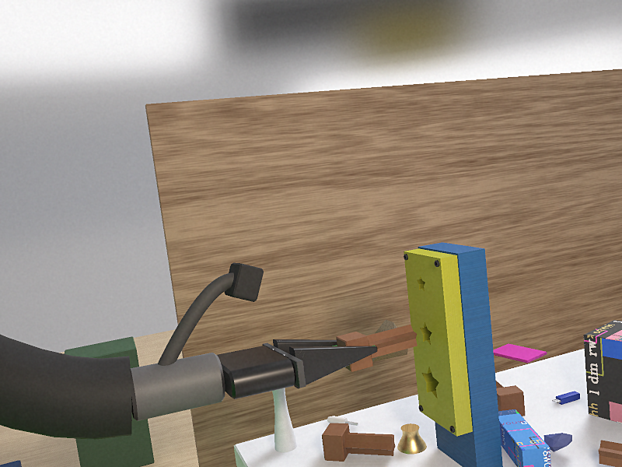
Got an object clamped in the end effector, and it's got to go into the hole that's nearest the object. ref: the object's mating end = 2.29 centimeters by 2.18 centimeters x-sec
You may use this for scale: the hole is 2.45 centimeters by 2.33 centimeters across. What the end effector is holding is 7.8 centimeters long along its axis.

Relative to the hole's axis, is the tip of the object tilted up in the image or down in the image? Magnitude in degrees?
up, 1.5°
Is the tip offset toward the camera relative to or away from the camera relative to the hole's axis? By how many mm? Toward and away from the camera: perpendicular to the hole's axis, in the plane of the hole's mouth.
away, 3 mm
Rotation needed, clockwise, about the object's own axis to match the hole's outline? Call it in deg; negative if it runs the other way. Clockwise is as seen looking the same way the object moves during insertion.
5.0
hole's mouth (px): (426, 333)
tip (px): (412, 335)
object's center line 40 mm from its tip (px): (377, 344)
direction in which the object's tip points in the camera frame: [0.94, -0.19, 0.27]
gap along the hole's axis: 14 mm
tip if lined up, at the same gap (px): (414, 336)
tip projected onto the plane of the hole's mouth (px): (424, 332)
